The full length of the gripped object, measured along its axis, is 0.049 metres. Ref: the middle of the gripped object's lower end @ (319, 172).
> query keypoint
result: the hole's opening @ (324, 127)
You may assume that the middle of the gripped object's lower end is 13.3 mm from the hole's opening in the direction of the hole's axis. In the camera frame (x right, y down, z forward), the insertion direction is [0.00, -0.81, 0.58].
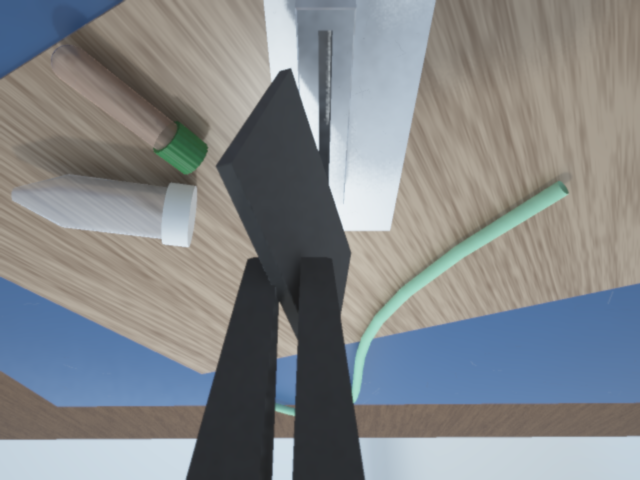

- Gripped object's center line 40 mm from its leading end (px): (290, 264)
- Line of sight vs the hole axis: 41 deg
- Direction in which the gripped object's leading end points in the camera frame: [0.16, -0.61, 0.78]
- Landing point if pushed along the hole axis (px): (319, 139)
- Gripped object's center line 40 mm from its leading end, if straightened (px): (319, 298)

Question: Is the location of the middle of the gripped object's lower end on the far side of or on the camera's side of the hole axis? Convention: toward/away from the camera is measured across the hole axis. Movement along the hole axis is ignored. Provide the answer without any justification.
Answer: Far side

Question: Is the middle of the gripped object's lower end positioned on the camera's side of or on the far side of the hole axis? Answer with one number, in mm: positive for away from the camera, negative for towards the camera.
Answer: 4.7

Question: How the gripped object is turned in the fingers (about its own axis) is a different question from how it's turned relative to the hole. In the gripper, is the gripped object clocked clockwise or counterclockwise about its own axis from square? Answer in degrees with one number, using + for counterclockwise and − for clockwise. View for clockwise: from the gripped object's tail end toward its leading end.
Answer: 17

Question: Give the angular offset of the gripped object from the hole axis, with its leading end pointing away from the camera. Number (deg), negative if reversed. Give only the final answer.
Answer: 16

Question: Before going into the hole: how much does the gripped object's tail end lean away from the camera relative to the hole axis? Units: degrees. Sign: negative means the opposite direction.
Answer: -16

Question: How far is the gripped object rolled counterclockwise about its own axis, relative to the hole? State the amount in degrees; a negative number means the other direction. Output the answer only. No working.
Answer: 18

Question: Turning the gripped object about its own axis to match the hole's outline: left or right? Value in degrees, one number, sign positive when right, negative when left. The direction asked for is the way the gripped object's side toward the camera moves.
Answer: 18

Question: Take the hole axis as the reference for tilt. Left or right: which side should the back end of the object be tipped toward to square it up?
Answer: Right

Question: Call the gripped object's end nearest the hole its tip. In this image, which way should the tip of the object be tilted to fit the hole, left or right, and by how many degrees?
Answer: Left, 9 degrees
